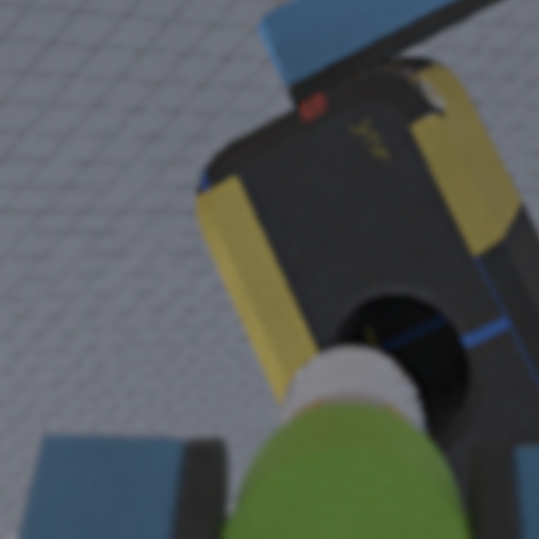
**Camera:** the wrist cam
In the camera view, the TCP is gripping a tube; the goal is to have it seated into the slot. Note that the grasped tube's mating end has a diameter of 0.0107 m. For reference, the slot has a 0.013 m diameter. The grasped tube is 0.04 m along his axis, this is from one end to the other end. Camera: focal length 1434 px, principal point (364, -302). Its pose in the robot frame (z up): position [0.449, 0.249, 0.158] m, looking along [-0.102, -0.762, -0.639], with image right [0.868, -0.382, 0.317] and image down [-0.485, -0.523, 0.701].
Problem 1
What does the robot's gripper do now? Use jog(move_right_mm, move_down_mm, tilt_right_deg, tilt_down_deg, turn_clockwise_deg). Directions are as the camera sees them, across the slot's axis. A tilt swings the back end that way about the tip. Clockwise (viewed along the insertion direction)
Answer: jog(-0.5, 2.6, -12, 7, 0)

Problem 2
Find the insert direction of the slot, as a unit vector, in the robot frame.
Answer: [0.00, -0.90, -0.44]

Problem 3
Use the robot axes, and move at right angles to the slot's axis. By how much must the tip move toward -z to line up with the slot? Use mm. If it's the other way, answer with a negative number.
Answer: -1.8

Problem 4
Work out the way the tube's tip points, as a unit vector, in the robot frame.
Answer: [-0.24, -0.88, -0.42]

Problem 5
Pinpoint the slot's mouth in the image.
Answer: (396, 373)

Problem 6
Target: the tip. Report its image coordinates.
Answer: (350, 422)

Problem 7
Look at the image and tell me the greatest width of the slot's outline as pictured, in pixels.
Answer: 157 px

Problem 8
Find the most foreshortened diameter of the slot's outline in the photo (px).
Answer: 141 px

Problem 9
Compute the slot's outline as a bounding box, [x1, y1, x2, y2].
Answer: [325, 296, 468, 451]

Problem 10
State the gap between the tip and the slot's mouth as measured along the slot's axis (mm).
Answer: 21.7 mm

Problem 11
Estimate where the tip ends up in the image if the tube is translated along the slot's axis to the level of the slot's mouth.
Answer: (402, 343)
